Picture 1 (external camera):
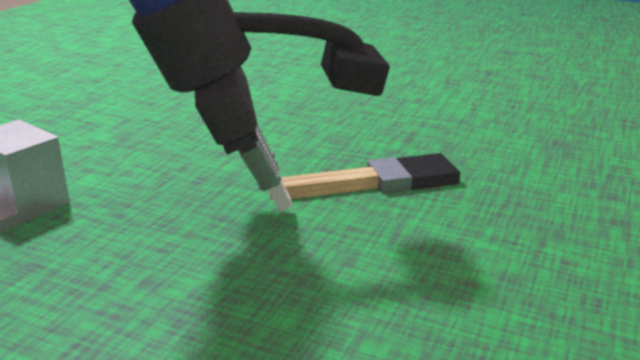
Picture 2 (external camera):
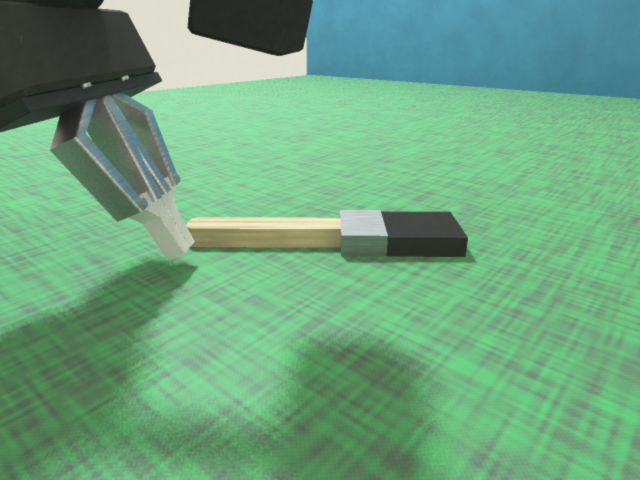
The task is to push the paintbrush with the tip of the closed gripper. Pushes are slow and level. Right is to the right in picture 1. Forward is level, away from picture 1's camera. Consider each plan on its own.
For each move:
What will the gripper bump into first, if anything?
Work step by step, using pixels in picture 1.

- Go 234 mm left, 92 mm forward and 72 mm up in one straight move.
Path of the gripper's tip: [285, 204] to [18, 79]
Height above the table: 10 mm to 82 mm
Nothing is in the way.
Answer: Nothing

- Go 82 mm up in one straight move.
Path of the gripper's tip: [285, 204] to [283, 107]
Height above the table: 10 mm to 92 mm
Nothing is in the way.
Answer: Nothing

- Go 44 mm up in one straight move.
Path of the gripper's tip: [285, 204] to [284, 153]
Height above the table: 10 mm to 54 mm
Nothing is in the way.
Answer: Nothing
